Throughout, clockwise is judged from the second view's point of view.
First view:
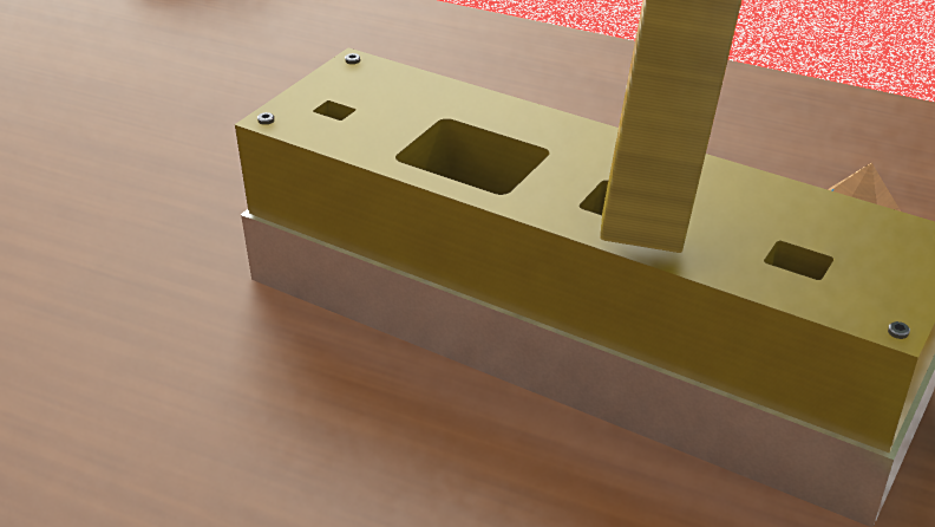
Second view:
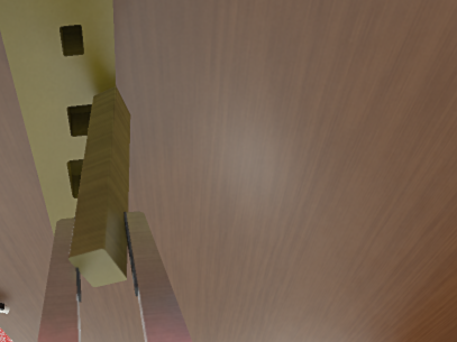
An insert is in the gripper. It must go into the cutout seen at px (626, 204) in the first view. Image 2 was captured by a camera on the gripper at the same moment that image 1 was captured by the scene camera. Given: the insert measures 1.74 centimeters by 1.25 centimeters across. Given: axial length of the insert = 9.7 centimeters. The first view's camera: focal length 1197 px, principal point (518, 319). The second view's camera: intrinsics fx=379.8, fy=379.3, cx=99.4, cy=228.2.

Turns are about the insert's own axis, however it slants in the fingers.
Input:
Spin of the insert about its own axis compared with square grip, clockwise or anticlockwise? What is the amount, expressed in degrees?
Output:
anticlockwise, 23.1°
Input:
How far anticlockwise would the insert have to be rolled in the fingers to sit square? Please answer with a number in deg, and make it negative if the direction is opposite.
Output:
-23.1
